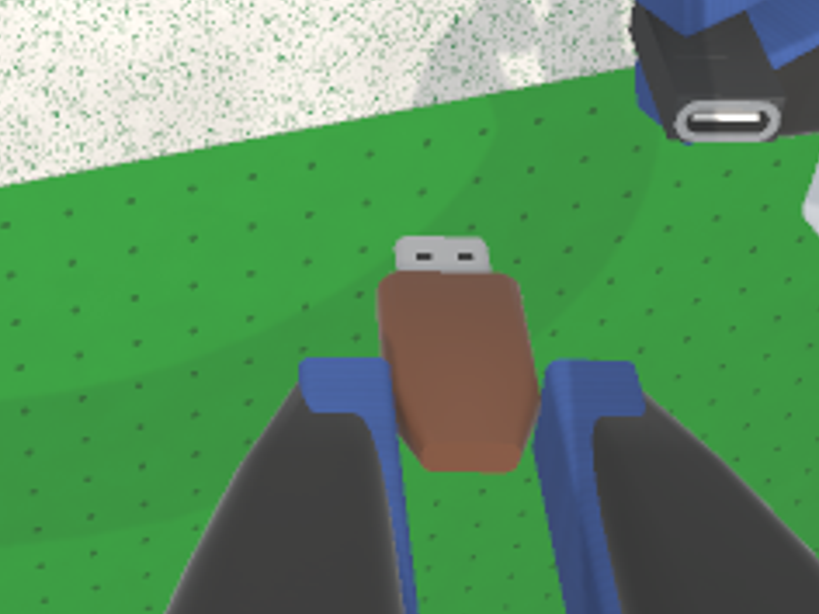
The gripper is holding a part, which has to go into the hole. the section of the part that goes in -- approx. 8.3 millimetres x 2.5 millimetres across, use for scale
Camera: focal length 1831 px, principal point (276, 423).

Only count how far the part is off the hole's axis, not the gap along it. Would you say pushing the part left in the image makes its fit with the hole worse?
Yes
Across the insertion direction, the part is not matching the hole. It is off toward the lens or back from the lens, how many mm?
Toward the lens, 13 mm.
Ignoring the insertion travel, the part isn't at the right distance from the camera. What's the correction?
Move it farther from the camera.
